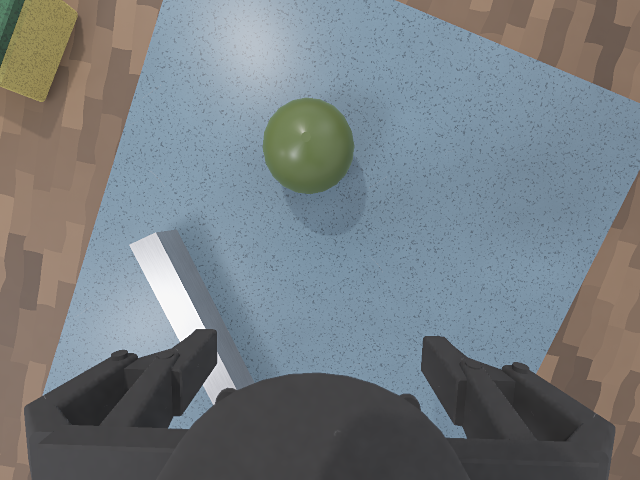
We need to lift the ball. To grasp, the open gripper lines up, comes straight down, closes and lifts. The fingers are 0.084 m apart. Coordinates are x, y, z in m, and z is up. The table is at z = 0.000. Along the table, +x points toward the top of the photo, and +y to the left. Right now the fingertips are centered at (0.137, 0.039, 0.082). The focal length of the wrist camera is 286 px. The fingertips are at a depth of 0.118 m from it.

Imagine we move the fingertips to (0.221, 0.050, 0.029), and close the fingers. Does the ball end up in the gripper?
Yes

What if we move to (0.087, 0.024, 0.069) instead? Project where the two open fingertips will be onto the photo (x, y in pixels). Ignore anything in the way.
(263, 435) and (440, 441)

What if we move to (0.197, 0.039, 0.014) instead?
(253, 204) and (388, 208)
